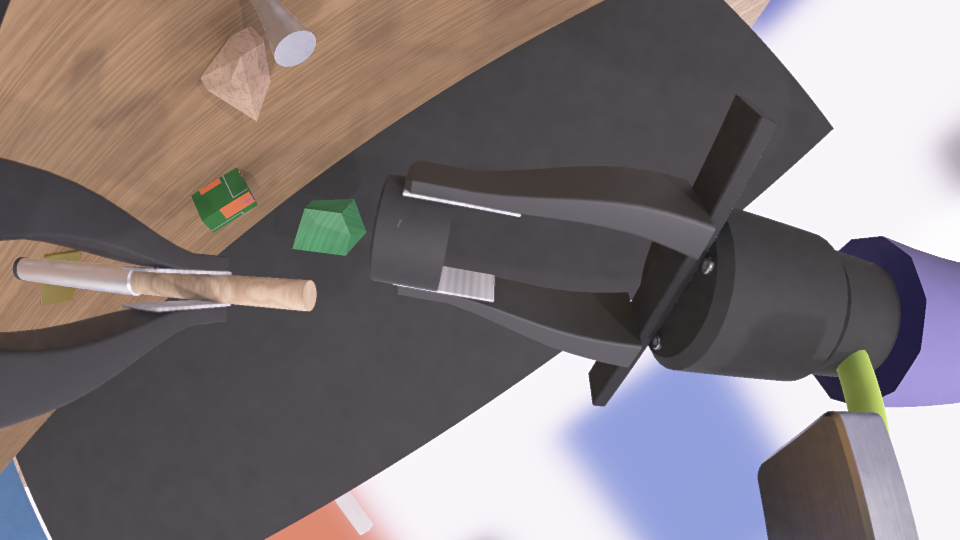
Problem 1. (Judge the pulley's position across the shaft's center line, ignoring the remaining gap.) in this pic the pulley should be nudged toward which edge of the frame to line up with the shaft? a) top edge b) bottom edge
b
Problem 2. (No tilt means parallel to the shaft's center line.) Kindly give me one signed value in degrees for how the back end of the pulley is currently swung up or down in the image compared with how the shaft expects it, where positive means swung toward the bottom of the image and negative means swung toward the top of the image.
+7.5°
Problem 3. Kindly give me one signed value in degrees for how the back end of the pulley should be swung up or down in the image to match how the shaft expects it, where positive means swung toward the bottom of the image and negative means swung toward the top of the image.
-7.5°
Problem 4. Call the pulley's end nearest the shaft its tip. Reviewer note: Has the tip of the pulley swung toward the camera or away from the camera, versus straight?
The tip has swung 12.3° toward the camera.
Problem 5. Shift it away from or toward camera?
Toward
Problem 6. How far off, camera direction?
25.4 mm too far from the camera.
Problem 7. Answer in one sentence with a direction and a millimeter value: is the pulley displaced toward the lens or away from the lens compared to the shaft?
It is displaced 25.4 mm away from the lens.
